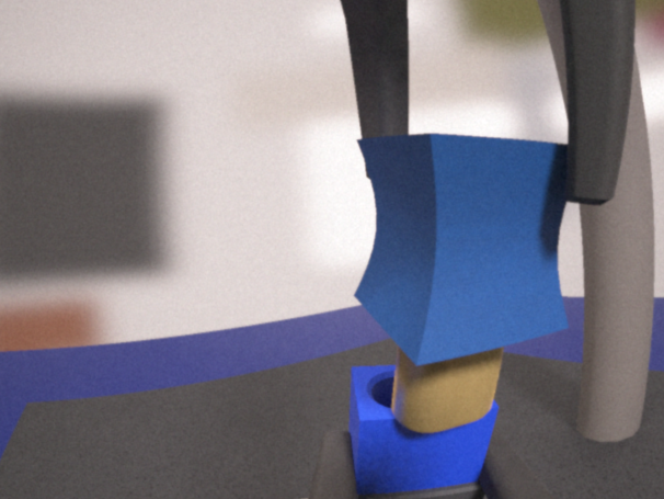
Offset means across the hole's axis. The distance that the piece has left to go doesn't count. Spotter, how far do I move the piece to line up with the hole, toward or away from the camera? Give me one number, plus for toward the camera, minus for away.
-5 mm
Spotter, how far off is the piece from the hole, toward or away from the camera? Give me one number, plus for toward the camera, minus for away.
+5 mm
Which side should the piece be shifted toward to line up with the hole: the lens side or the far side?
the far side
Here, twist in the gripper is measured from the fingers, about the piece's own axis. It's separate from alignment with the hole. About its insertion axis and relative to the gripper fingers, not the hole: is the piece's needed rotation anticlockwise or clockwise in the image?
anticlockwise
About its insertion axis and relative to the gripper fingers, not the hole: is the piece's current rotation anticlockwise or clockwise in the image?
clockwise
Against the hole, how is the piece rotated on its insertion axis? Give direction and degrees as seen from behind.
Anticlockwise 13°
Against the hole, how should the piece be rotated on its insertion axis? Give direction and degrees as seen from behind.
Clockwise 13°
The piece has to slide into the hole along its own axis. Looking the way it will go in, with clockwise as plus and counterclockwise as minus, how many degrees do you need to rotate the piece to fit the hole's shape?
+13°
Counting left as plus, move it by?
4 mm
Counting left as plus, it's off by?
-4 mm
